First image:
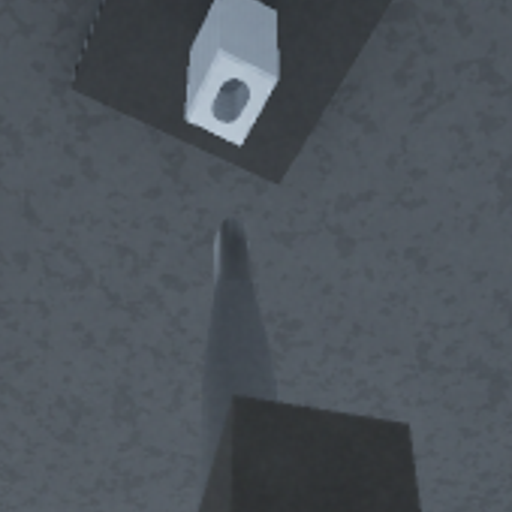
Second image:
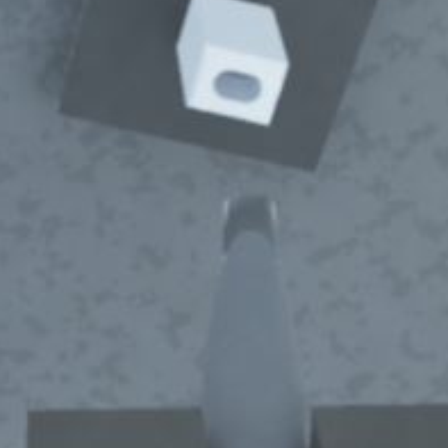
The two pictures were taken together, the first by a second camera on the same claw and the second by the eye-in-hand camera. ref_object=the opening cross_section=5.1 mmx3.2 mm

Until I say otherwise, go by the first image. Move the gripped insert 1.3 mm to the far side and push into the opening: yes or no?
No. Tilt the gripped insert's back end 2.4 deg left and 5.1 deg to the far side, pivoting on its tip. Roll it 11.3 deg clockwise, as seen from its back end. Then make that move, and guide it straight in.
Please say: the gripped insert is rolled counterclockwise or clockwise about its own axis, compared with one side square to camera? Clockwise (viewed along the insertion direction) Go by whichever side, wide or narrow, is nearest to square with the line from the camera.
clockwise
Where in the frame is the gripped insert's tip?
(230, 239)
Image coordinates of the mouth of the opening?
(230, 101)
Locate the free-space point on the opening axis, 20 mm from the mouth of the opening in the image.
(227, 216)
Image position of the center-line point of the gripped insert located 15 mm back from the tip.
(235, 344)
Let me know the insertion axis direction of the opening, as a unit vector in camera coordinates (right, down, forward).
[0.00, -0.78, 0.62]
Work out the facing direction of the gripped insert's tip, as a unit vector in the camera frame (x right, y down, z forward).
[-0.05, -0.73, 0.69]
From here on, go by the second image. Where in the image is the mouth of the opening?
(237, 86)
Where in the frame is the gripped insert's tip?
(249, 207)
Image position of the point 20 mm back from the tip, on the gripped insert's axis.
(251, 328)
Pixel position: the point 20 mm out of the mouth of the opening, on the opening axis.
(258, 180)
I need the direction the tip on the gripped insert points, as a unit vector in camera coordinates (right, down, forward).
[0.05, -0.51, 0.86]
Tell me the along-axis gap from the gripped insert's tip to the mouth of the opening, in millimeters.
25.1 mm
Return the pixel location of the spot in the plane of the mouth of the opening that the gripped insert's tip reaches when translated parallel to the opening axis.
(224, 85)
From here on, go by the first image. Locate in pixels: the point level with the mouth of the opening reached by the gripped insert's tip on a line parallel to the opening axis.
(234, 89)
